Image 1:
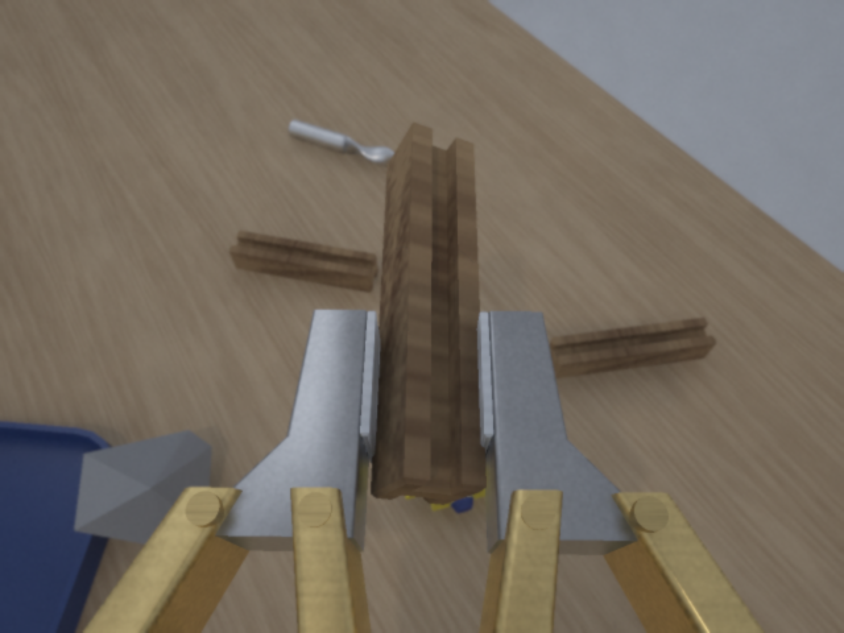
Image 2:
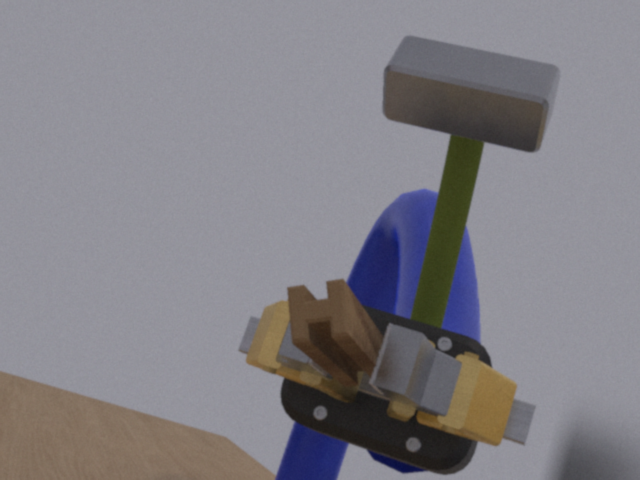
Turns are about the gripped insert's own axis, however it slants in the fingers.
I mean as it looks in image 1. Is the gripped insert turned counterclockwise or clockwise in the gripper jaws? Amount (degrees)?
clockwise, 25°
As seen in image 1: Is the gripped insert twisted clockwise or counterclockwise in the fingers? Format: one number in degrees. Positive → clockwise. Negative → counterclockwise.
25
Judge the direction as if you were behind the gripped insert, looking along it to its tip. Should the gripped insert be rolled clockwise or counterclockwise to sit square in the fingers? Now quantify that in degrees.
counterclockwise, 25°
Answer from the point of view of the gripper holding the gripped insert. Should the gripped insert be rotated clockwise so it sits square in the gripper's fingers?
no
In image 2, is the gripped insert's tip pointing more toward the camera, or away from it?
toward
